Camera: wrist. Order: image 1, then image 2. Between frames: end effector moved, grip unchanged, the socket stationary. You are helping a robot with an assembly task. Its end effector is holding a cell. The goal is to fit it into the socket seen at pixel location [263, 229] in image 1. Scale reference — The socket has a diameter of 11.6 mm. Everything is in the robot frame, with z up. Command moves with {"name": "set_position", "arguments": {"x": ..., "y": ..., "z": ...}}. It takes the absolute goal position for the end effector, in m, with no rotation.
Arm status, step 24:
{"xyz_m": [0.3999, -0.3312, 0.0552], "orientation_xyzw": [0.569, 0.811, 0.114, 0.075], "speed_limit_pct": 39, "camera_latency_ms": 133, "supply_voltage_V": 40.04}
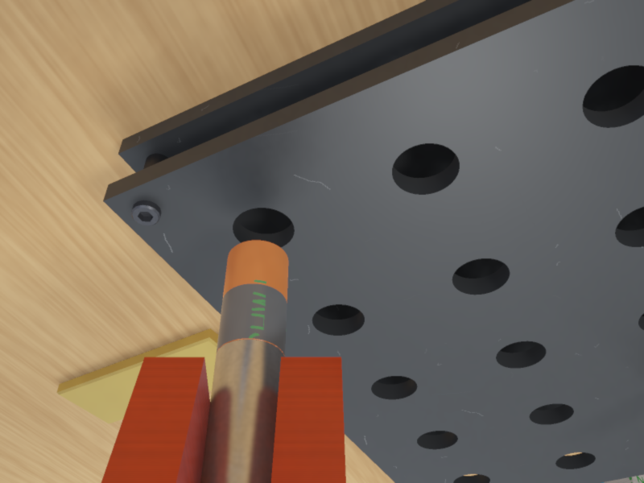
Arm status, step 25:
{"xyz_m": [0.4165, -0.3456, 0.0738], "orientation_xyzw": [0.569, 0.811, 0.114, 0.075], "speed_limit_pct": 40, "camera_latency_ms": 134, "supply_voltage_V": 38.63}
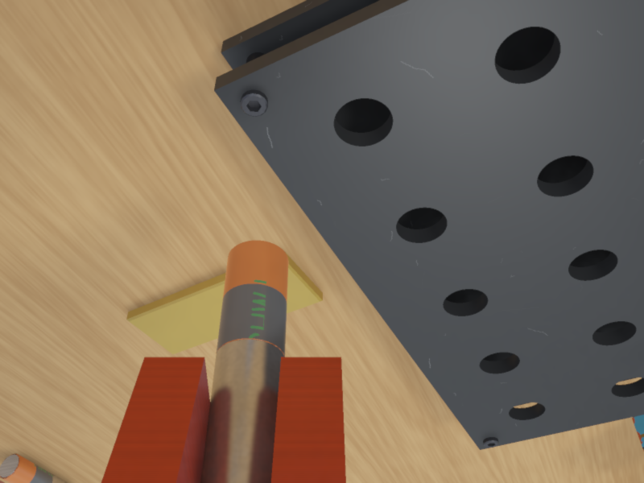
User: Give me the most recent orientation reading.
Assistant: [0.569, 0.811, 0.114, 0.075]

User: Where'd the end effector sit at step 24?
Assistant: [0.3999, -0.3312, 0.0552]
